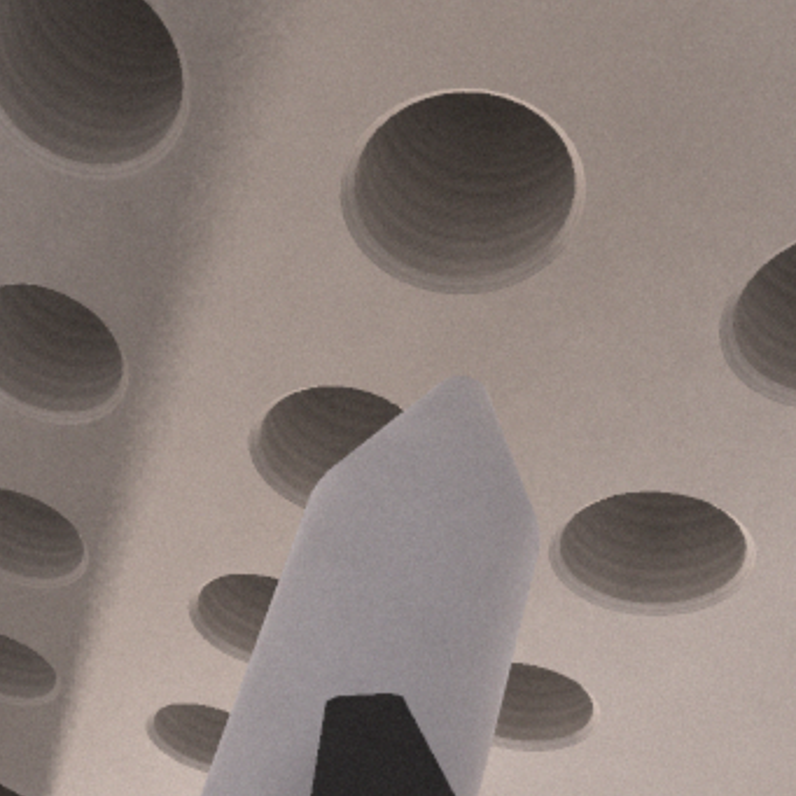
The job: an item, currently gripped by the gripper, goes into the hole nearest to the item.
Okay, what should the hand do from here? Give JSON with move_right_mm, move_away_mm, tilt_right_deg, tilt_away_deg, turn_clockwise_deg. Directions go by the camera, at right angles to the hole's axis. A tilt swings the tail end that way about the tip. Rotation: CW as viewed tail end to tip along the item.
{"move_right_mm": -6.0, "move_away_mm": -4.5, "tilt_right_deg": 2, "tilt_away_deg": 5, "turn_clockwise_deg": 0}
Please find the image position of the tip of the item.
(461, 397)
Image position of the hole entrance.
(459, 198)
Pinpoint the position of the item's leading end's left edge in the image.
(434, 391)
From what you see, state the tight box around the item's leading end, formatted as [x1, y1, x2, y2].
[433, 375, 488, 419]
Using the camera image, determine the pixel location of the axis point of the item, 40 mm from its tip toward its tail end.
(375, 677)
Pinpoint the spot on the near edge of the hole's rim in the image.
(484, 101)
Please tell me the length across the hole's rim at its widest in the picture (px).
221 px
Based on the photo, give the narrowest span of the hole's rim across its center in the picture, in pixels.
185 px
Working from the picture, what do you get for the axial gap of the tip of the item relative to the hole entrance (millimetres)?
24.7 mm
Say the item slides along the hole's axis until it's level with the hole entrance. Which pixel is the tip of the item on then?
(503, 240)
